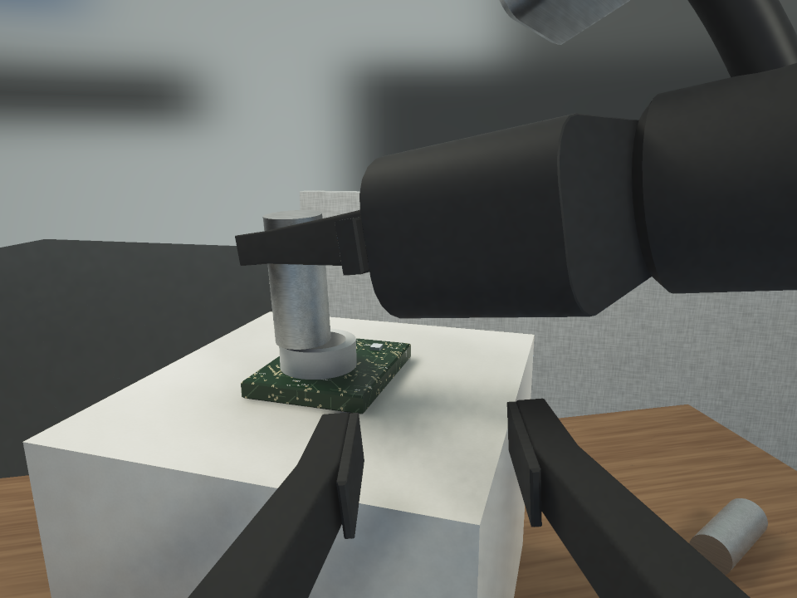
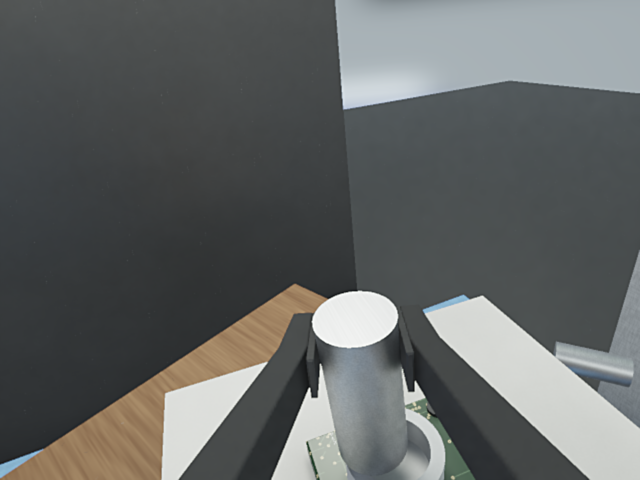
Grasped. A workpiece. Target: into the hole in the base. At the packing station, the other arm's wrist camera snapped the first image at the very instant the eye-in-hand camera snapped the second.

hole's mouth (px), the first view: [317, 339]
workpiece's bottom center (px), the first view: [303, 339]
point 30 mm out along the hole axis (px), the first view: [314, 267]
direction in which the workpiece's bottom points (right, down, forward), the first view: [0.03, 0.96, 0.29]
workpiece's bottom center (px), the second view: [372, 441]
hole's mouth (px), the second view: [393, 448]
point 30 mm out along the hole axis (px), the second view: [391, 379]
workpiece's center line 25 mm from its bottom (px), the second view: [364, 385]
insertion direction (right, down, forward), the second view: [0.09, 0.88, 0.46]
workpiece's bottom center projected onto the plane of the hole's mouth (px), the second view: [373, 444]
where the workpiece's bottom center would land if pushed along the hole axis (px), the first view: [303, 343]
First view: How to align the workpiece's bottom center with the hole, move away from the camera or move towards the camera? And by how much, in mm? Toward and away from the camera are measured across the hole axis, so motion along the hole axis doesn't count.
3.3 mm away
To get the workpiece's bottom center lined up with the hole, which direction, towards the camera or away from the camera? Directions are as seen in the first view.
away
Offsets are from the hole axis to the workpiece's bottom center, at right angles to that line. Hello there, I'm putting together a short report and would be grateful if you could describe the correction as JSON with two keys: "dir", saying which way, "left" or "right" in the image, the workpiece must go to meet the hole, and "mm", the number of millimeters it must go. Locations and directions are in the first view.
{"dir": "right", "mm": 5.7}
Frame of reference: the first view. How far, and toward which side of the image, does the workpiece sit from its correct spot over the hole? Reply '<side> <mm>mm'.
left 5.7mm
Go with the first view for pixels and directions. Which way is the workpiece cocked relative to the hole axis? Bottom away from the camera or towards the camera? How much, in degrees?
2 deg away
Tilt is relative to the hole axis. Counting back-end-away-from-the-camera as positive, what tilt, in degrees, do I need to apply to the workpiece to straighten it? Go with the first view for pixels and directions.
2 degrees
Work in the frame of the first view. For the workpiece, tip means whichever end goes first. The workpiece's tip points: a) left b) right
b
